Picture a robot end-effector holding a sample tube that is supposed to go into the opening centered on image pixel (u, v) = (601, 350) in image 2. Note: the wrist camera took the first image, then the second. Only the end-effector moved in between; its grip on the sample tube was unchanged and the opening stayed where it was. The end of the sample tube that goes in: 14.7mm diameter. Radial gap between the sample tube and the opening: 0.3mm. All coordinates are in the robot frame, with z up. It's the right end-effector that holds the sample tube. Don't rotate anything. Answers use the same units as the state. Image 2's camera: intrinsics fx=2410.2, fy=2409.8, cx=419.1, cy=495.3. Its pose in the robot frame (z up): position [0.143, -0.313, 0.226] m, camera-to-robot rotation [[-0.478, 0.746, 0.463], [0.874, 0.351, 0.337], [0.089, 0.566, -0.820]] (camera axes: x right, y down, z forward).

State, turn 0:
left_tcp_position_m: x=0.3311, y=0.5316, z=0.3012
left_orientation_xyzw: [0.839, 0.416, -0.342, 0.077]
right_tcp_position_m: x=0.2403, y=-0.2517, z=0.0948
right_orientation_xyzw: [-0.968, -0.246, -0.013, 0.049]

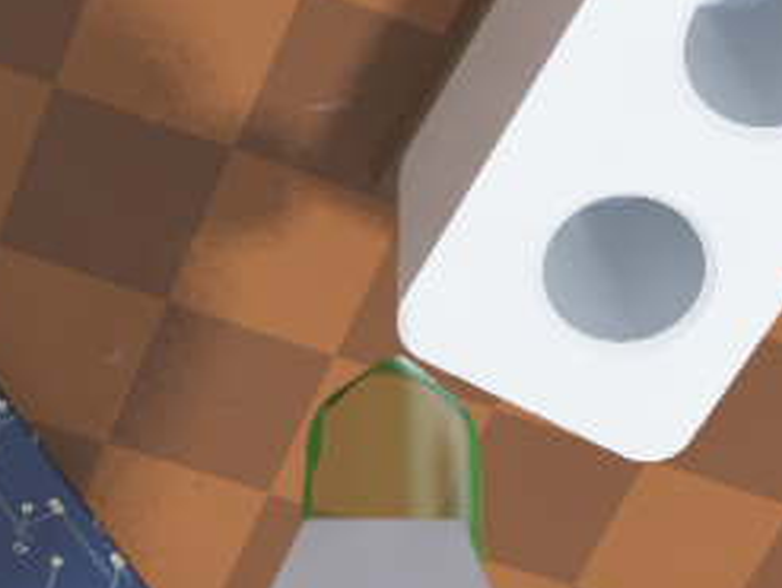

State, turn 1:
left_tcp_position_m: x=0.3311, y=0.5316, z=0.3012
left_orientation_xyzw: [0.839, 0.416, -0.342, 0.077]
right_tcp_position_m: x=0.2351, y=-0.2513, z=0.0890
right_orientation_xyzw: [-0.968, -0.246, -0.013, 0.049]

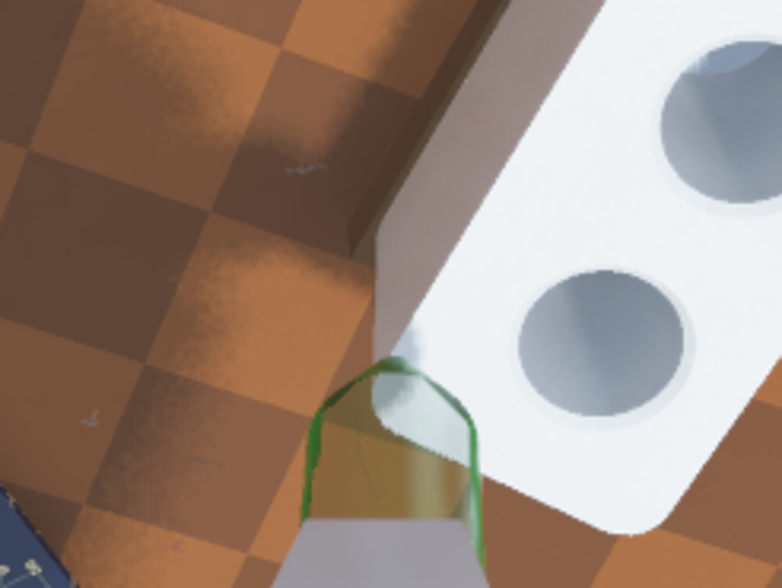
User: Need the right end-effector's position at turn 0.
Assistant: x=0.2403, y=-0.2517, z=0.0948
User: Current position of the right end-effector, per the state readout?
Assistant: x=0.2351, y=-0.2513, z=0.0890
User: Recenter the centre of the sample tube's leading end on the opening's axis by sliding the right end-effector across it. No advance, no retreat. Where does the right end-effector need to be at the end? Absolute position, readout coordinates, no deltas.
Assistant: x=0.2267, y=-0.2345, z=0.0907
